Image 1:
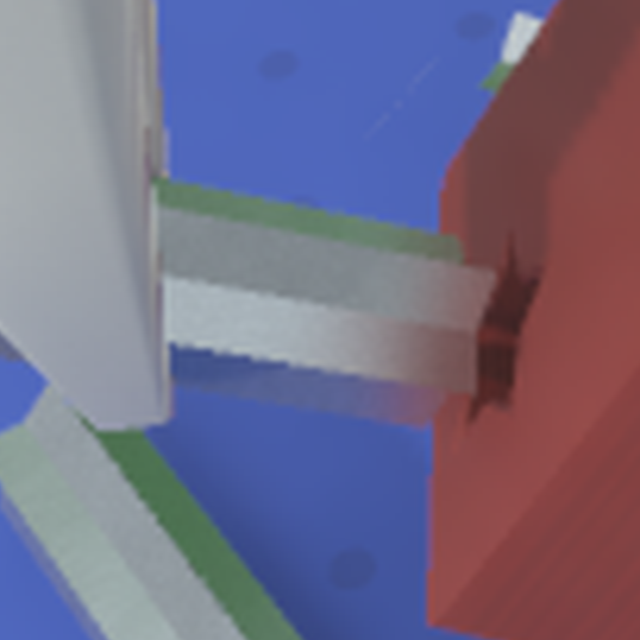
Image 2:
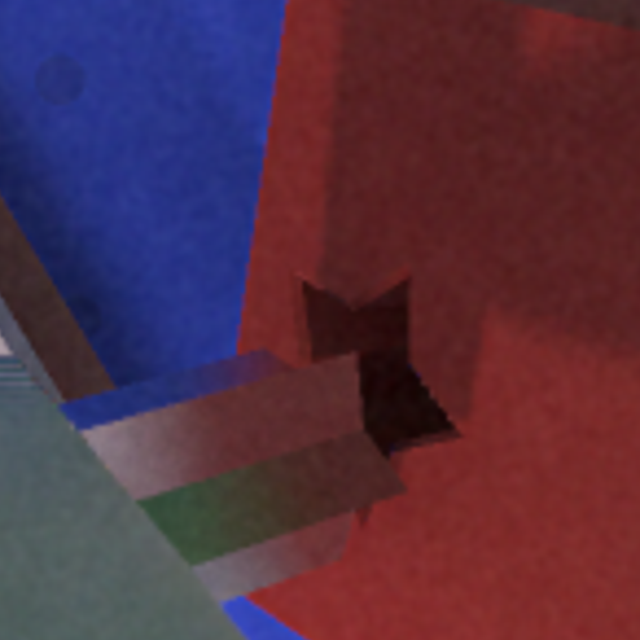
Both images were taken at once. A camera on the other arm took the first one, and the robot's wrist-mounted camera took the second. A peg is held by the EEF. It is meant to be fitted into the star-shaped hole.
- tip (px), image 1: [454, 332]
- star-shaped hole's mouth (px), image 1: [494, 338]
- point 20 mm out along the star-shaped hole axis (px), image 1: [311, 284]
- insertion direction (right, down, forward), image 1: [0.89, 0.31, 0.33]
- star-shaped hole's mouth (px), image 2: [353, 383]
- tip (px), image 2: [323, 444]
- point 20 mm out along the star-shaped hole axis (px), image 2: [171, 411]
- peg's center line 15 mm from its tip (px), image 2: [181, 489]
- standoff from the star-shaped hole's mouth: 5.8 mm
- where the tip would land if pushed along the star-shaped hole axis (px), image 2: [373, 435]
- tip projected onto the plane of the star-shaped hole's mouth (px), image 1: [507, 347]
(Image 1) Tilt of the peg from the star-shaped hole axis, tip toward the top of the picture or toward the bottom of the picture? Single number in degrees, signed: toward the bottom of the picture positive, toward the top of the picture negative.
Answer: -5
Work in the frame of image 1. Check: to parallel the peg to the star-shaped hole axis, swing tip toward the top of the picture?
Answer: no
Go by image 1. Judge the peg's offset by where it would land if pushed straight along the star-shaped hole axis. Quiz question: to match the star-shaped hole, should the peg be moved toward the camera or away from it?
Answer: Away from it
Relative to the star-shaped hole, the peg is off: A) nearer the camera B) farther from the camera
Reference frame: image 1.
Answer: A
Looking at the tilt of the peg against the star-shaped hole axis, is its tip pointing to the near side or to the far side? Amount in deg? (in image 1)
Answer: far side, 4°
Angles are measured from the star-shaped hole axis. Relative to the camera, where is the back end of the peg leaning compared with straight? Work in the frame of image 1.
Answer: Toward the camera
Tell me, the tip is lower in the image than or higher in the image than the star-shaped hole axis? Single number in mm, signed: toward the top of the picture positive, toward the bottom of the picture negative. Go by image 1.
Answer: -0.5
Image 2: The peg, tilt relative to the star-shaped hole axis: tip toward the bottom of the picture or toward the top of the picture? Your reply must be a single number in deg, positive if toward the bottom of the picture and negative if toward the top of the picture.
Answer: -6
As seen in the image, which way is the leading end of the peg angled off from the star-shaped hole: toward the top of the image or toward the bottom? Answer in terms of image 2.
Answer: top
